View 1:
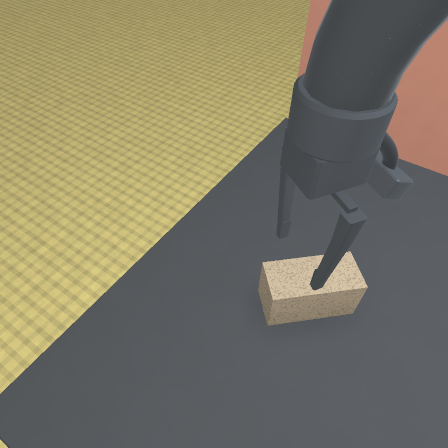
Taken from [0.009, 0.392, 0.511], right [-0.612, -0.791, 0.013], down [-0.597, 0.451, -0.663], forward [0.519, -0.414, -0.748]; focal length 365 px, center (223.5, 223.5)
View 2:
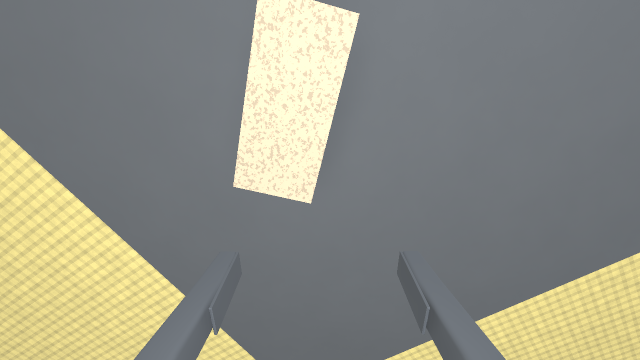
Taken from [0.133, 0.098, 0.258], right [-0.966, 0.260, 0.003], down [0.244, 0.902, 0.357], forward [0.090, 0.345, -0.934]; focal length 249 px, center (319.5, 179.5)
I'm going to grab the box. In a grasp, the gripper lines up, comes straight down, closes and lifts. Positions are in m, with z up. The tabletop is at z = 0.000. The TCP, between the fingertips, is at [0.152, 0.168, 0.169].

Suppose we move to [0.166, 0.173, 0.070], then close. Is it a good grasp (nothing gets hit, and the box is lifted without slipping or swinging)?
No

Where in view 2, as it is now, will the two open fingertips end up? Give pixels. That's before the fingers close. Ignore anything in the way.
[262, 190] and [346, 190]

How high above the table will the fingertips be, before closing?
0.070 m
